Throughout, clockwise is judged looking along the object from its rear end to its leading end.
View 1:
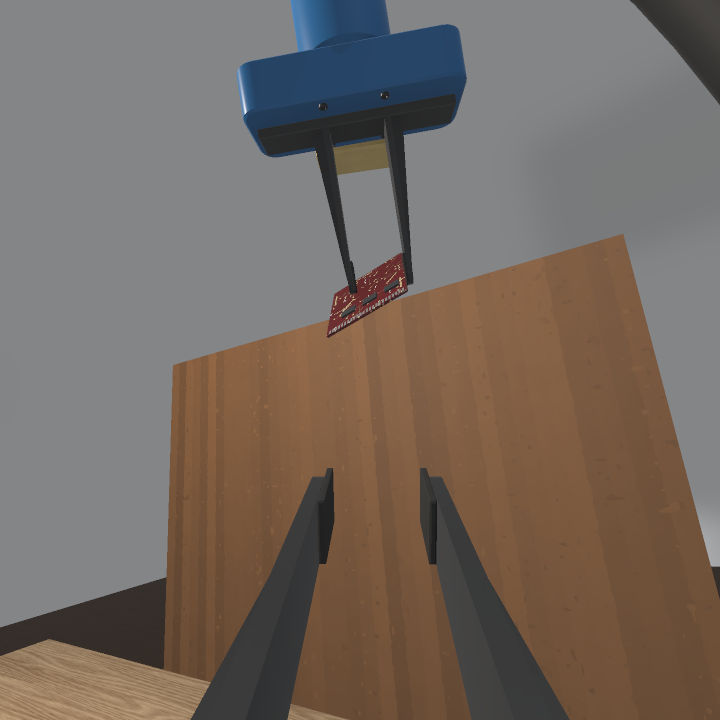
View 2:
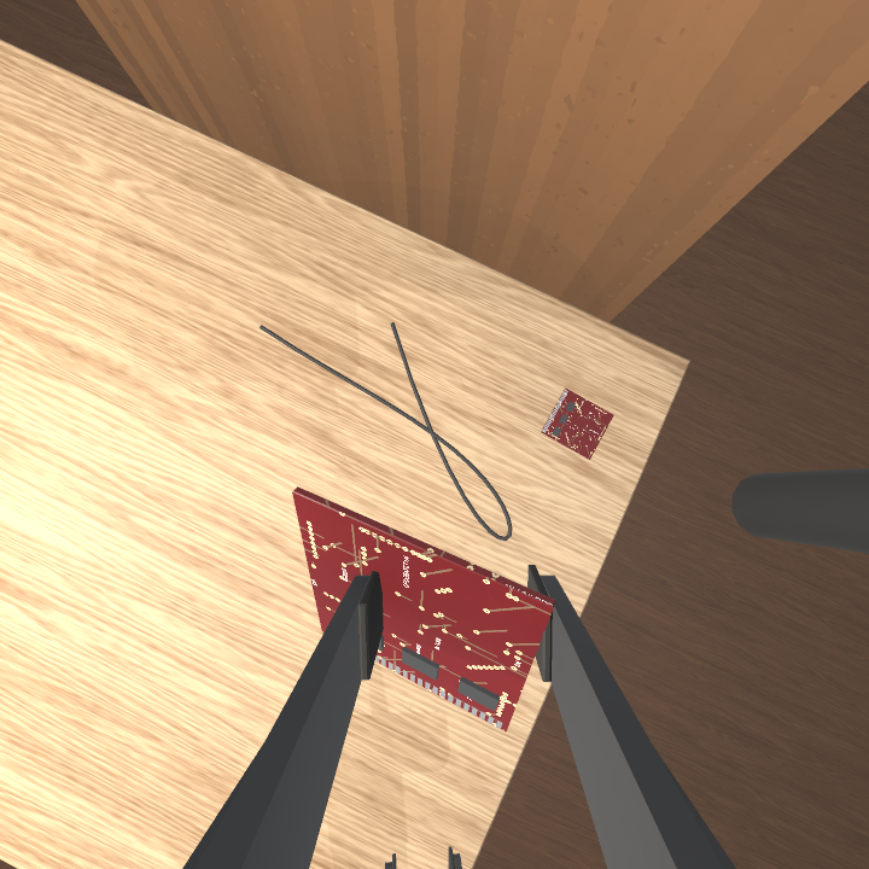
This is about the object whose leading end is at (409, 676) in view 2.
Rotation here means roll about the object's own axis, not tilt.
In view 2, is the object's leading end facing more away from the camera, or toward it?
away
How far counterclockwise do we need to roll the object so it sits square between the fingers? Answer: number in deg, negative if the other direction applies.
25
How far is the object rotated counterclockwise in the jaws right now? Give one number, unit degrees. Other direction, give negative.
-25
